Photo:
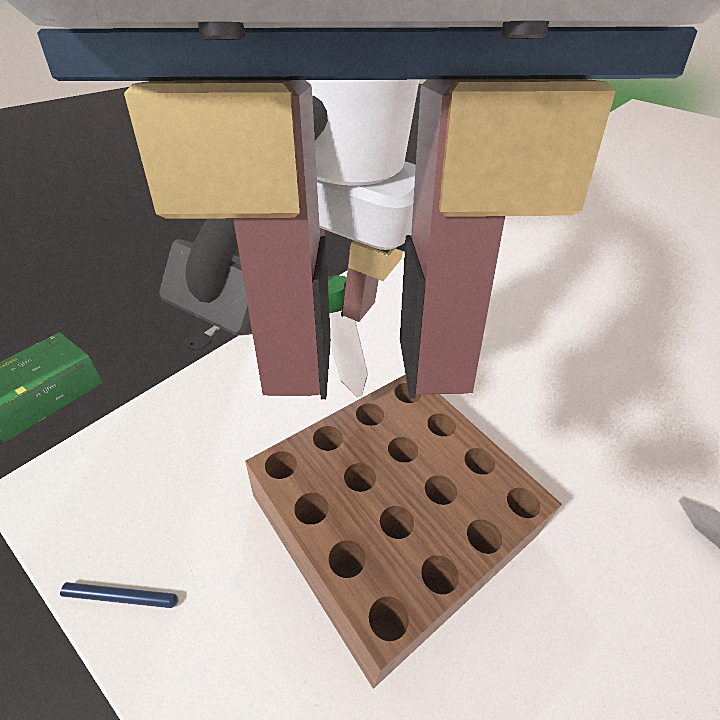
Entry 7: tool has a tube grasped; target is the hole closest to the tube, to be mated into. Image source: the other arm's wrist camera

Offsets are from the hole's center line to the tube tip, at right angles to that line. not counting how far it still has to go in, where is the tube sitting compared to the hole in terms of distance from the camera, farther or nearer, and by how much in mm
farther, 3.5 mm
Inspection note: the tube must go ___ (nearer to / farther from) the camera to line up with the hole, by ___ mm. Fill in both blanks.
Nearer to, 3.5 mm
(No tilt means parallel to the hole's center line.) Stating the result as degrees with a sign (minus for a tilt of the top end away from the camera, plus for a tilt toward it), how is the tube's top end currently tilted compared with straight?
-7°
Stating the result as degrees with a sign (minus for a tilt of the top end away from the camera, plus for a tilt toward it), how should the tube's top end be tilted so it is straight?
+7°
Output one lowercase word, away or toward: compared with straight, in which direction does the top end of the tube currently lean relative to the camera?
away
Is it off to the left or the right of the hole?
left
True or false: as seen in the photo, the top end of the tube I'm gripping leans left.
True
